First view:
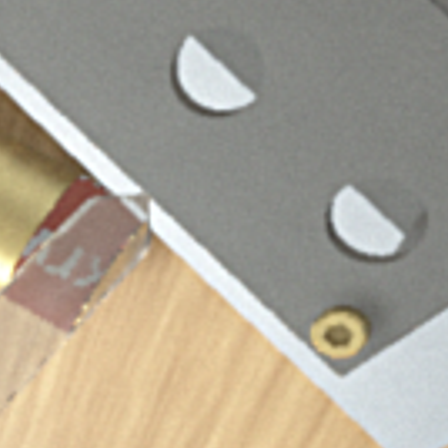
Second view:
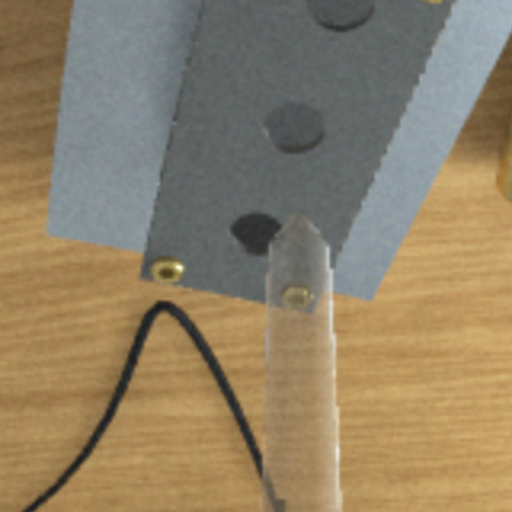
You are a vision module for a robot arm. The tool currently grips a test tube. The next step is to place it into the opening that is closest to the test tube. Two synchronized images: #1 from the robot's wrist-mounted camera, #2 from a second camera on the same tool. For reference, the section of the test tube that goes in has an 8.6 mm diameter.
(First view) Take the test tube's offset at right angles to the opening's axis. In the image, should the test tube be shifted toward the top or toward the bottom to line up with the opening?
Toward the top
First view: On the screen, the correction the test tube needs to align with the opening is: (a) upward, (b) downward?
(a) upward
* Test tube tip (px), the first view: [140, 202]
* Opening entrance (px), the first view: [216, 73]
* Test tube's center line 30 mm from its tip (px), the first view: [19, 329]
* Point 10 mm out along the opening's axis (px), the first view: [185, 104]
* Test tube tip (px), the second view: [298, 218]
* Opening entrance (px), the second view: [294, 128]
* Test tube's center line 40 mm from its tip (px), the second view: [300, 437]
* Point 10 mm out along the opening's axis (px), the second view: [295, 158]
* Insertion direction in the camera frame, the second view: [0.02, -0.82, 0.57]
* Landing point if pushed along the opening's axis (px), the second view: [296, 110]
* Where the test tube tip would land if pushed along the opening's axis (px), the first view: [244, 90]
